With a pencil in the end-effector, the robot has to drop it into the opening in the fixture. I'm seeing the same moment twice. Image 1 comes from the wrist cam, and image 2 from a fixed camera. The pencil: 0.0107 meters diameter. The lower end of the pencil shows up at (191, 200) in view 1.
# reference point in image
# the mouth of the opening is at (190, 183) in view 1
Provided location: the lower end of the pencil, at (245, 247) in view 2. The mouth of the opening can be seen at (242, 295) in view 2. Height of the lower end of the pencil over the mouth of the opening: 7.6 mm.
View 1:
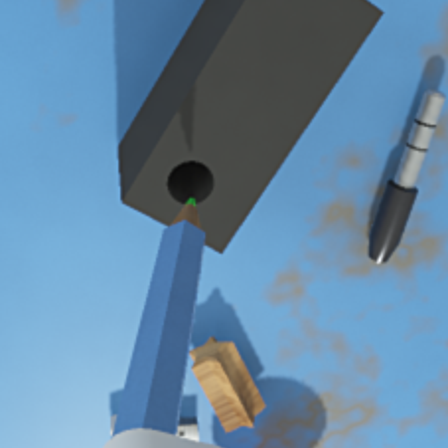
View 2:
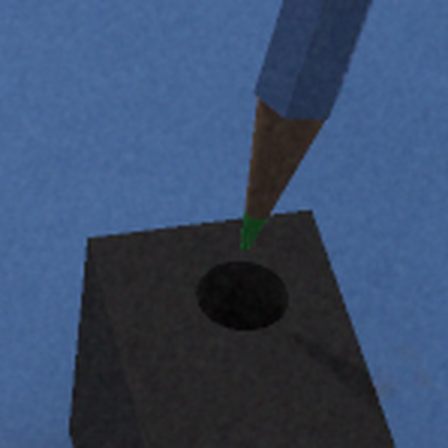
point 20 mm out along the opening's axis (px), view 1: (199, 215)
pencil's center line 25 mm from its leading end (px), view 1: (183, 244)
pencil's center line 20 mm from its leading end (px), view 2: (288, 119)
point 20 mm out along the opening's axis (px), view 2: (263, 185)
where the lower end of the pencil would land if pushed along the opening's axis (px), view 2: (237, 288)
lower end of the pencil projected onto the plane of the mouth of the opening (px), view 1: (188, 188)
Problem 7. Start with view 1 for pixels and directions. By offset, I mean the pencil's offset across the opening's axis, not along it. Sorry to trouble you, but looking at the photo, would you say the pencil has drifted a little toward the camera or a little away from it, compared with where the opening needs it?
away
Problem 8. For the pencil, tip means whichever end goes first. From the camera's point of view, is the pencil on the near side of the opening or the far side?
The far side.
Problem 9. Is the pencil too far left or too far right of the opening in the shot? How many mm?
Left, 0.7 mm
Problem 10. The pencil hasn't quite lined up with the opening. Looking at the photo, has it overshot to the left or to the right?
It has overshot to the left.
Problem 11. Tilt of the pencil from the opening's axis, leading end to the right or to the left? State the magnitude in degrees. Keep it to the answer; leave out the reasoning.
10 deg right
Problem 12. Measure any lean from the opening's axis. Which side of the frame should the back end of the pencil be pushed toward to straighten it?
Right
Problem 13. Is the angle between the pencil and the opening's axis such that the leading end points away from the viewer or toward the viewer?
away
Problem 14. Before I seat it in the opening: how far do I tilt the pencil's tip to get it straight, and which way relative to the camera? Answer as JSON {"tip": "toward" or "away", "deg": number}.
{"tip": "toward", "deg": 3}
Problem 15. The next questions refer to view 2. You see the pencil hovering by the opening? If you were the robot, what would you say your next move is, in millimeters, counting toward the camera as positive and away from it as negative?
+1.2 mm
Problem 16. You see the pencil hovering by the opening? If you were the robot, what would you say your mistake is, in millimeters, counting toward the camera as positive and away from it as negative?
-1.2 mm
